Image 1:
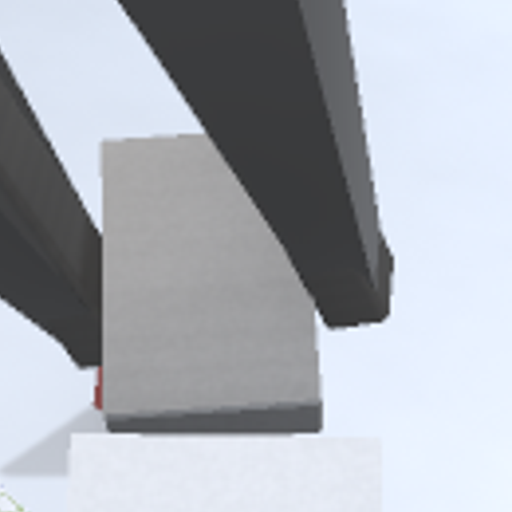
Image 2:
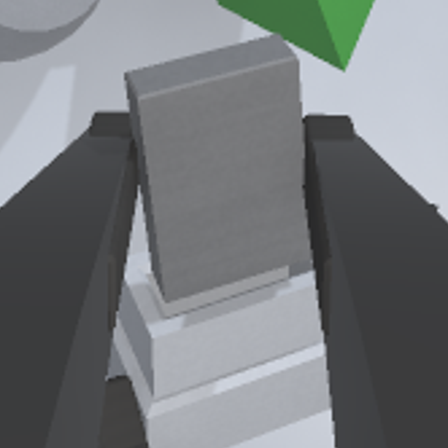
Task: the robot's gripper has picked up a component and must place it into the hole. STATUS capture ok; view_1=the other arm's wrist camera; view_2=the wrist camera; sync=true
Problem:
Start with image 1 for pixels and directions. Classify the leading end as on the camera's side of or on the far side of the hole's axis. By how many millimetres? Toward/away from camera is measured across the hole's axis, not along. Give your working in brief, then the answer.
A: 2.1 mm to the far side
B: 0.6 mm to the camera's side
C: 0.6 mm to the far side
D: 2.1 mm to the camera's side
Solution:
Image 1: leading end at [215, 426], hole at [225, 460]
Image 2: leading end at [231, 267], hole at [231, 266]
Let g be the gap along the axis, d the offset away from image 1's camera, and s the offset to the right in image 1
s ≈ -0.9 mm
In image 1 it looks 2.9 mm out along the axis: 0.95 g - 0.32 d = 2.9
In image 2 it looks -0.1 mm out along the axis: 0.68 g + 0.67 d + 0.31 s = -0.1
Solving: g = 2.3 mm, d = -2.1 mm
Answer: D
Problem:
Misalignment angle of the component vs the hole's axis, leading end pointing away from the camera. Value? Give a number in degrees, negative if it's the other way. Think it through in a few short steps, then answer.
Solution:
Leading end at [215, 426]
20 mm back along its center line: [206, 229]
If it were straight, that would be at [218, 216]
The difference has a component of 12.1 px away from the camera
At about 5.05 px/mm, that's 12.1 / 5.05 = 2.4 mm
Its rear end leans asin(2.4 / 20) = 7° that way, so its leading end points towards the camera
Answer: -7
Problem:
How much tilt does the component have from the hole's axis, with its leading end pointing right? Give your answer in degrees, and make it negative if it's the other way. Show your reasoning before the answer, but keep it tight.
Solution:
Leading end at [215, 426]
20 mm back along its center line: [206, 229]
If it were straight, that would be at [218, 216]
The difference has a component of 11.7 px left
At about 11.09 px/mm, that's 11.7 / 11.09 = 1.1 mm
Its rear end leans asin(1.1 / 20) = 3° that way, so its leading end points right
Answer: 3
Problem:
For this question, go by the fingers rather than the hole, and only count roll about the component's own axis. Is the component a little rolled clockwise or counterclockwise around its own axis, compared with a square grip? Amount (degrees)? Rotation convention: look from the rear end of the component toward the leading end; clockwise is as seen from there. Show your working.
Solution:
Across its leading end, its midline runs from [107, 433] to [322, 418]
Square in the fingers, that would run from [118, 449] to [315, 402]
So it's rolled about 20° counterclockwise
Answer: Counterclockwise, 20 degrees
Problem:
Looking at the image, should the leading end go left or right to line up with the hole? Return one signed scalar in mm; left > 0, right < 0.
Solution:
-0.9
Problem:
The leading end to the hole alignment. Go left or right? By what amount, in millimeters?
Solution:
Right, 0.9 mm
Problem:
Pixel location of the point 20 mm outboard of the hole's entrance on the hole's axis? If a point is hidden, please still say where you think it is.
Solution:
[228, 250]
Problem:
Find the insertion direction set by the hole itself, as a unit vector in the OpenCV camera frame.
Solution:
[-0.01, 0.92, -0.38]
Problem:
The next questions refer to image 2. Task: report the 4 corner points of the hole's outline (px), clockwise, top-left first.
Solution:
[145, 269], [291, 223], [317, 263], [166, 313]
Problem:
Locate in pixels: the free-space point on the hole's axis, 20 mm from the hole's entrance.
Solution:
[234, 142]
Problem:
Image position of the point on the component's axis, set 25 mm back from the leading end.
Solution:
[214, 93]
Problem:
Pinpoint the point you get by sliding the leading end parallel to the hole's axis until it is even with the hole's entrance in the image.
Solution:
[231, 280]
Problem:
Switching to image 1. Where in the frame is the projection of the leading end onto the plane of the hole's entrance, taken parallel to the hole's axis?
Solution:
[214, 452]
